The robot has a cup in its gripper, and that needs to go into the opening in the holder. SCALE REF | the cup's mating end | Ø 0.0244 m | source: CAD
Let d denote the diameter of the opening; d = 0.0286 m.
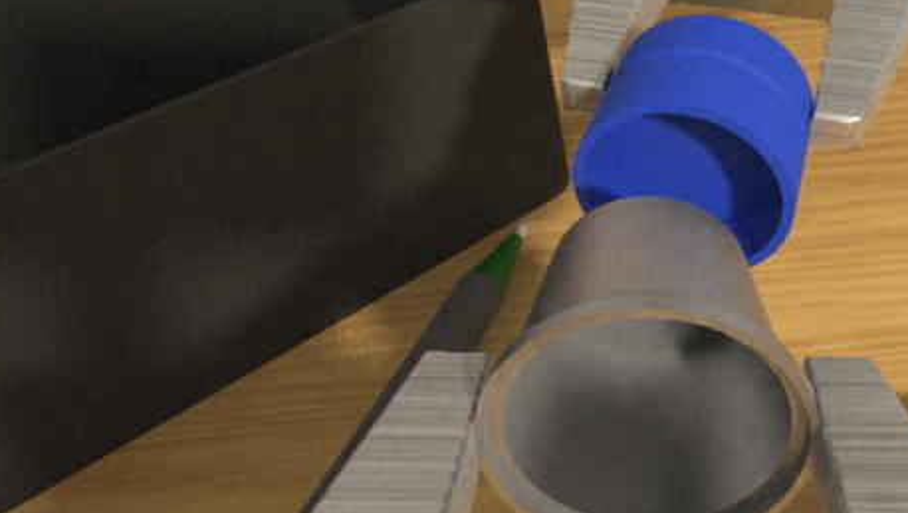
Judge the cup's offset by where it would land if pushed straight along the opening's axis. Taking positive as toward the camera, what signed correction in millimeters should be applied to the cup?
-1.8 mm
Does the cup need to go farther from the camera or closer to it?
Farther from the camera, by 1.8 mm.
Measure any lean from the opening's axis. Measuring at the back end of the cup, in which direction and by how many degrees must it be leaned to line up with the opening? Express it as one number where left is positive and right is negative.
+11°
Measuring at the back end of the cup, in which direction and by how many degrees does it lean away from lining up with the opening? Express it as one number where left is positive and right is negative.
-11°
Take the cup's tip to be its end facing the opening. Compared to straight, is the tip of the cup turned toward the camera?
No
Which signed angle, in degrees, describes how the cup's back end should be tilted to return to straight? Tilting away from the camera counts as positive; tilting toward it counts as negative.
+13°
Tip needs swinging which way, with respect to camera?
Toward the camera.
